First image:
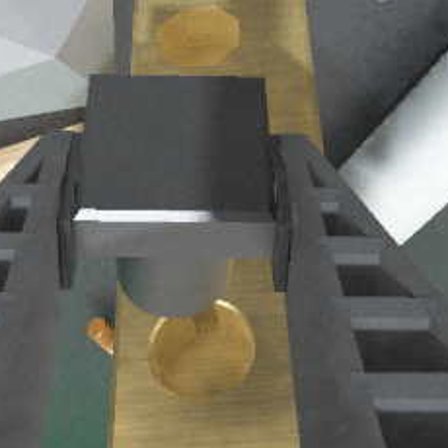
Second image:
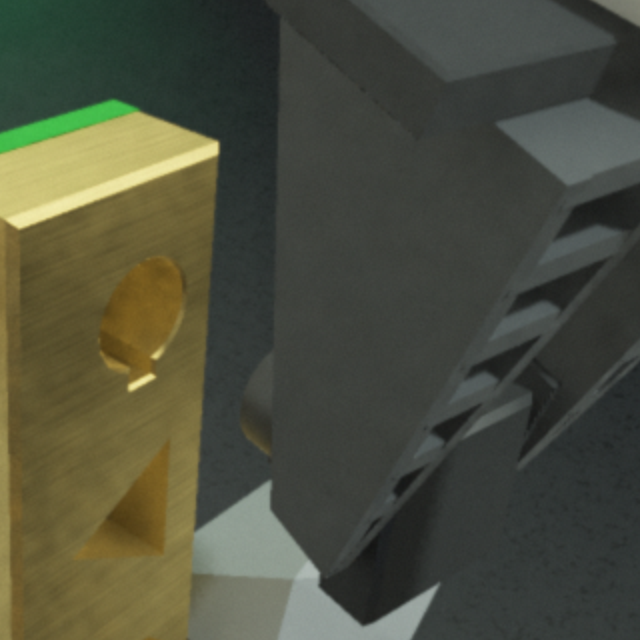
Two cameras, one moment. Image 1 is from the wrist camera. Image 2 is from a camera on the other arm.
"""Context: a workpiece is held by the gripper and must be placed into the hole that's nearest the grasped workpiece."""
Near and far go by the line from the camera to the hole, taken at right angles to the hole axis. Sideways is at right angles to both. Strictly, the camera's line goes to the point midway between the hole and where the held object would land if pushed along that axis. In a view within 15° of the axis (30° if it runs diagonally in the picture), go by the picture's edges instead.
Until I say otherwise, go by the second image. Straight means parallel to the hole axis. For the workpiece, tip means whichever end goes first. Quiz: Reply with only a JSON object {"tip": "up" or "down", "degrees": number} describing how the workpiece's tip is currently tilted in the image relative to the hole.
{"tip": "up", "degrees": 8}
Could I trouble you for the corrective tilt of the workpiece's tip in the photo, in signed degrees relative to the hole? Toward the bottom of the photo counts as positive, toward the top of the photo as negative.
+8°
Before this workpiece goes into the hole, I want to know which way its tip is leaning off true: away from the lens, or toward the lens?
Away from the lens
